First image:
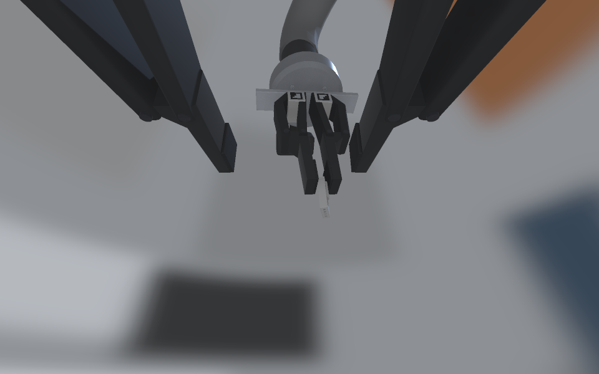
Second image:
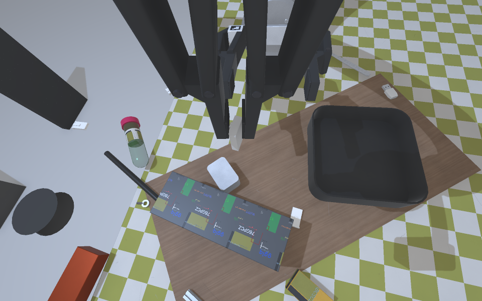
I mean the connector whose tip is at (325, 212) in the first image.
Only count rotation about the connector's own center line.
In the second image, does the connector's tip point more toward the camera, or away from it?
Away

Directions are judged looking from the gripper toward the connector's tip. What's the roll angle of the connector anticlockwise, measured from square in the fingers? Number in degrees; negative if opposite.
-18

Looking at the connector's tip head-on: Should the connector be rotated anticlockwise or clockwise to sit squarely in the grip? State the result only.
Clockwise
